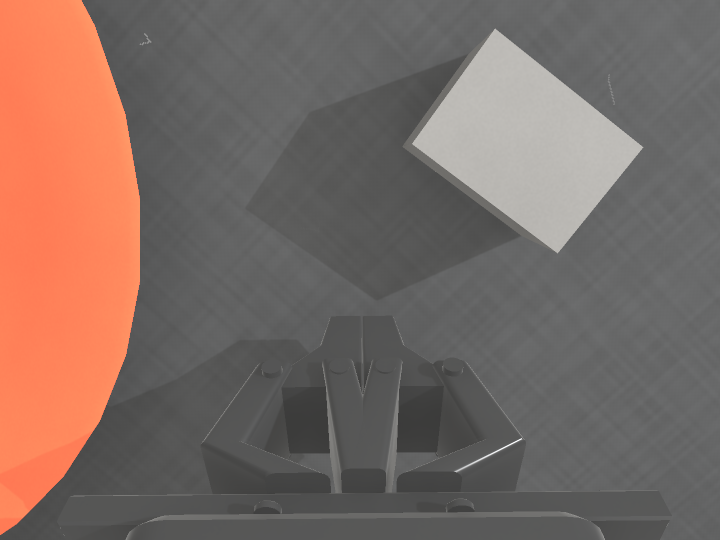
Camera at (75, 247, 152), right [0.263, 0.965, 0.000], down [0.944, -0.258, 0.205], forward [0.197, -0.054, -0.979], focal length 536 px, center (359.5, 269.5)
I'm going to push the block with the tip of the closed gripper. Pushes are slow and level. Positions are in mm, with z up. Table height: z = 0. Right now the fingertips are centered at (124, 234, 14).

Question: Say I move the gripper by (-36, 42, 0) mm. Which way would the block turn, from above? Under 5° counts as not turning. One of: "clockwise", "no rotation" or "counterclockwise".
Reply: no rotation

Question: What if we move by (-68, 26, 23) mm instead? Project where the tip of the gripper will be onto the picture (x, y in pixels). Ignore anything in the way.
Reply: (397, 45)
